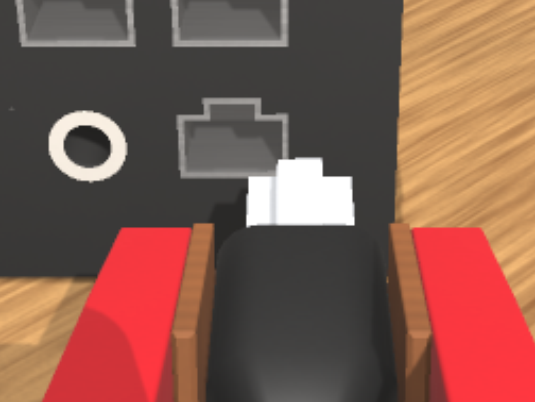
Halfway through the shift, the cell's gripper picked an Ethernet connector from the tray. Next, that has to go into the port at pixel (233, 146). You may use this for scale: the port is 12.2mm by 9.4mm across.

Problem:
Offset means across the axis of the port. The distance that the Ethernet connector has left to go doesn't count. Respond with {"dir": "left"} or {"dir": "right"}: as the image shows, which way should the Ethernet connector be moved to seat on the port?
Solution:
{"dir": "left"}
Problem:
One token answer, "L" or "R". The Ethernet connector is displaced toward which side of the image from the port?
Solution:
R
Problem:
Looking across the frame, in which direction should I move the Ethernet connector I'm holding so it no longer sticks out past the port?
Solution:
To the left.
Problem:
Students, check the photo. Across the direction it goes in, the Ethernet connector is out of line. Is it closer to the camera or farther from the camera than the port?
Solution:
Closer
